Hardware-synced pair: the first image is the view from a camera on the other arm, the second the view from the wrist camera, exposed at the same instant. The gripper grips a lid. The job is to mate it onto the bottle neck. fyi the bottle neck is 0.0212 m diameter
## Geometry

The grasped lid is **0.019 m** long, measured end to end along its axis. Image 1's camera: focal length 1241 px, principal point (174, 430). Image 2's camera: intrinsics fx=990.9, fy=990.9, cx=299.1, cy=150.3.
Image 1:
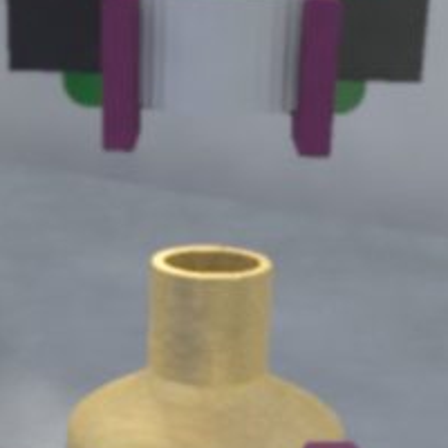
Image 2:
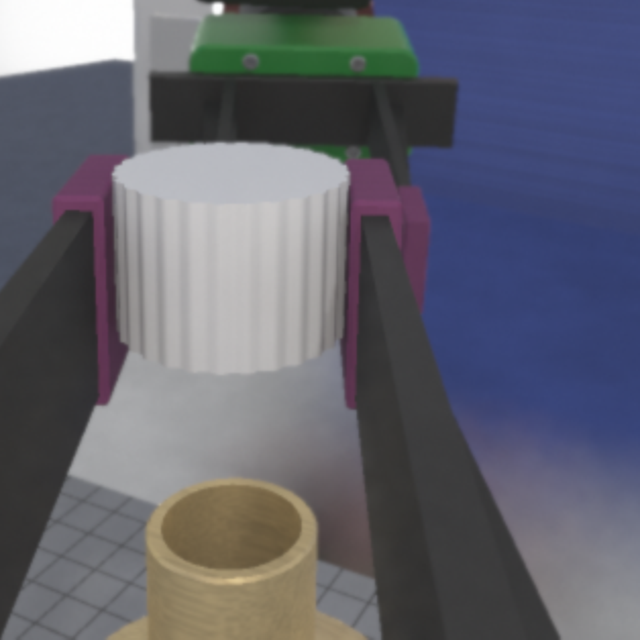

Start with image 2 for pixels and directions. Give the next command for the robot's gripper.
It's lined up and straight, so push it straight on.
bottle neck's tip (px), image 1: (211, 261)
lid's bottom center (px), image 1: (217, 104)
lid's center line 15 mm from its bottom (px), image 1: (221, 9)
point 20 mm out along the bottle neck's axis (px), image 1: (216, 145)
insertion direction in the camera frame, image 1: [-0.03, 0.92, 0.38]
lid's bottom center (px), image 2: (232, 322)
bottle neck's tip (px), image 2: (231, 524)
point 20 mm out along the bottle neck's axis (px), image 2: (232, 376)
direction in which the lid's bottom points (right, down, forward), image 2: [-0.02, 0.97, 0.24]
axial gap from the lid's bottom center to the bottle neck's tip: 26.9 mm
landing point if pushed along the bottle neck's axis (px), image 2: (231, 524)
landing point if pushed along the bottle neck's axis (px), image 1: (211, 261)
